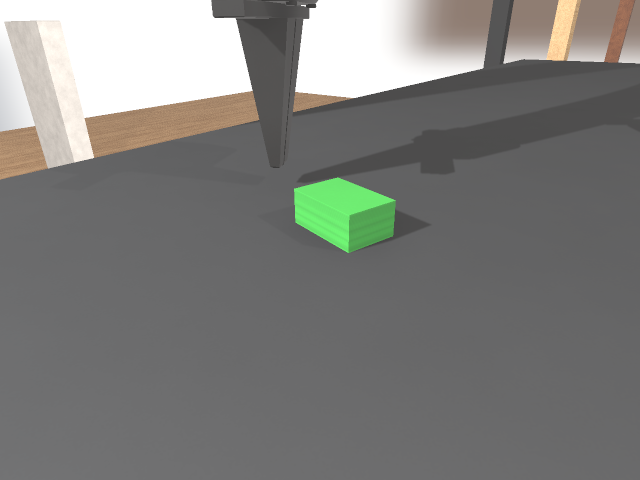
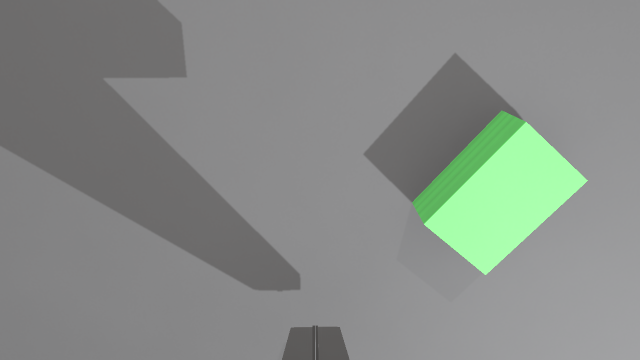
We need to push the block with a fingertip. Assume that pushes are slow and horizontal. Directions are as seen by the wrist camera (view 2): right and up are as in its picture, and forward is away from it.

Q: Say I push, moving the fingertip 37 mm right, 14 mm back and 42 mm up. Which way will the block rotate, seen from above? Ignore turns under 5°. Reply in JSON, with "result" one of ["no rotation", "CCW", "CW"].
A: {"result": "CW"}

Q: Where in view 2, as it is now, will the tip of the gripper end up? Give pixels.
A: (451, 192)

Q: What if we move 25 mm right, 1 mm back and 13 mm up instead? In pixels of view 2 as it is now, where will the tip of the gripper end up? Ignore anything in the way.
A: (398, 289)
